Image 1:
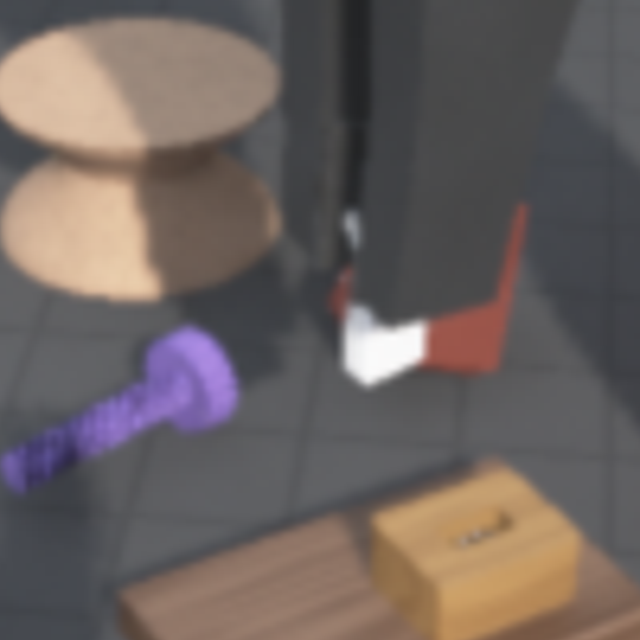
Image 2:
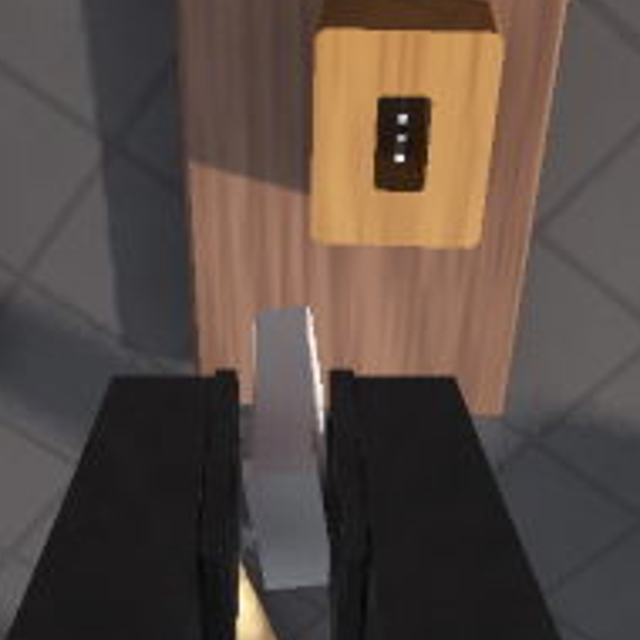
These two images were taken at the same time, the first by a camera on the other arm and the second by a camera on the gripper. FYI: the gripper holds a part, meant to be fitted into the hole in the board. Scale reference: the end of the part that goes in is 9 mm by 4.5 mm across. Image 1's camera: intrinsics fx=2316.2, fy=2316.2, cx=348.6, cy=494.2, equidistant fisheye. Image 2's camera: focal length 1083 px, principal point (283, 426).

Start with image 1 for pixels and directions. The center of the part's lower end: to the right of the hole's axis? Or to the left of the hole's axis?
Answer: left
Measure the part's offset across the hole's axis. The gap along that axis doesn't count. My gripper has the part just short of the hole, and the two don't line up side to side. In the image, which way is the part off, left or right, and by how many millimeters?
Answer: Left, 13 mm
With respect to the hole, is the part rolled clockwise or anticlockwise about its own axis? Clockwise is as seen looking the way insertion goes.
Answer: anticlockwise
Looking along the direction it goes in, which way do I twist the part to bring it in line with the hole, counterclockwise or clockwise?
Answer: Twist it 8.1° clockwise.
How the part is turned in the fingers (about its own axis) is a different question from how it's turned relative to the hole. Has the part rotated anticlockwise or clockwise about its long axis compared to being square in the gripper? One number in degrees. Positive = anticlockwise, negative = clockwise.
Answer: 7.9
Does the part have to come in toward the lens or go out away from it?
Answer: in
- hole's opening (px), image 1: (476, 526)
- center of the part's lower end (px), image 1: (382, 362)
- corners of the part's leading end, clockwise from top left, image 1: (342, 366), (398, 341), (422, 359), (366, 385)
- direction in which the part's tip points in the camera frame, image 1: [-0.06, 0.76, 0.65]
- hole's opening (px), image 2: (401, 145)
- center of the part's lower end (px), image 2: (289, 350)
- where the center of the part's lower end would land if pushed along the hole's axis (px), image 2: (303, 227)
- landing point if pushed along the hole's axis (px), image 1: (377, 510)
